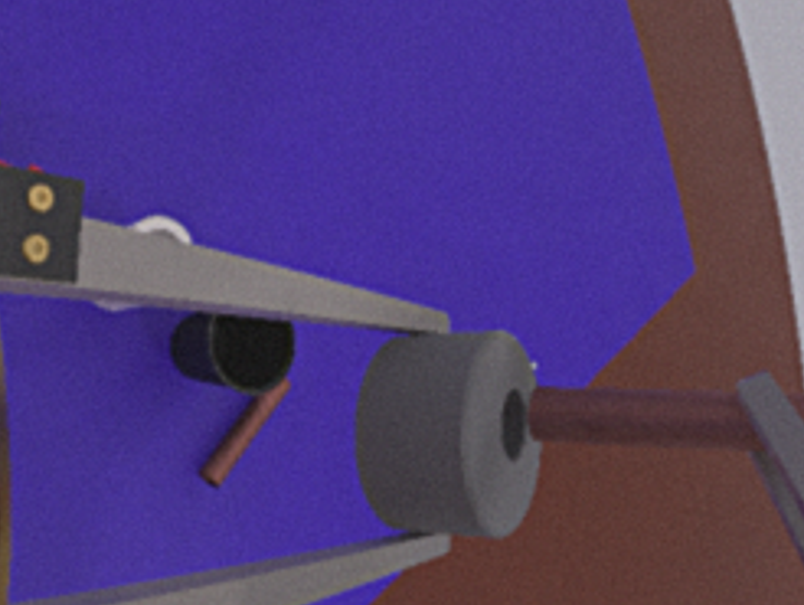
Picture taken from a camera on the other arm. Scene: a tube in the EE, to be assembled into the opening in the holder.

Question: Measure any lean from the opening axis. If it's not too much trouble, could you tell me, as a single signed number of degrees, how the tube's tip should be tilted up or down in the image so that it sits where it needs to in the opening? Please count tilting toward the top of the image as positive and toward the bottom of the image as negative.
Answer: -1.9°
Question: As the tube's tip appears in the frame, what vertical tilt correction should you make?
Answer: Tip tilted down
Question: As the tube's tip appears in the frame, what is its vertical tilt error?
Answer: Tip tilted up
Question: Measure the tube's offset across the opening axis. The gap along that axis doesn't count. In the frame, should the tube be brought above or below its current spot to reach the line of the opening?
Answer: Below
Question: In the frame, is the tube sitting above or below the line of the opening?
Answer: Above
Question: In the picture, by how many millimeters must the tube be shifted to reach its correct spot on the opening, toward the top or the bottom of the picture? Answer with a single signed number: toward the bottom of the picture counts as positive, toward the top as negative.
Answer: +3 mm
